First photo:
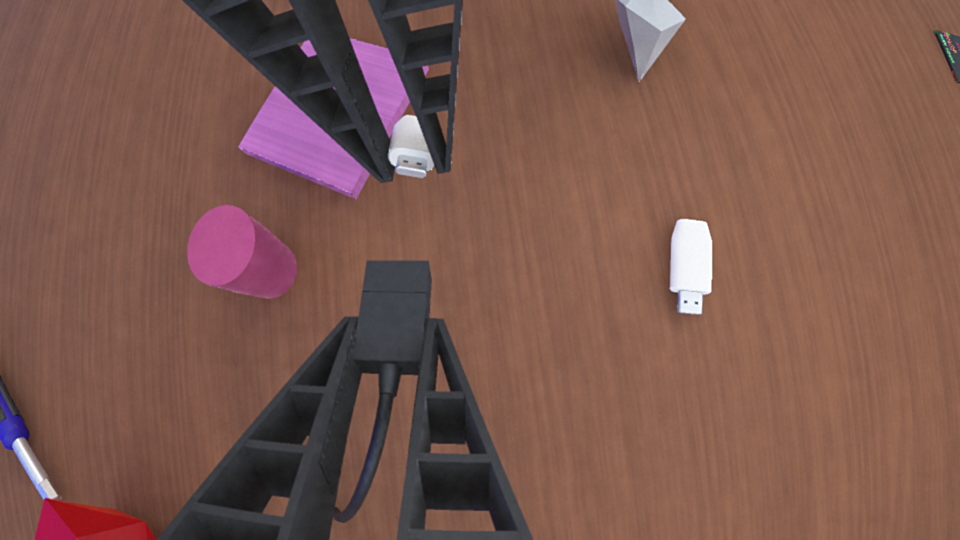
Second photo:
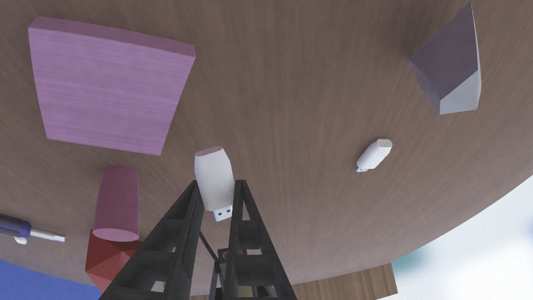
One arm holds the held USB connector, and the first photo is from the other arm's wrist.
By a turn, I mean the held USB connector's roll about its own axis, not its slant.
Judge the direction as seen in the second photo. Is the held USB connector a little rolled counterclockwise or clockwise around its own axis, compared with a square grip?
Counterclockwise
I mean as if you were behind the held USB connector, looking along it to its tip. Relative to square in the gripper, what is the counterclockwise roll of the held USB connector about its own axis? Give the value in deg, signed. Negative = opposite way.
26
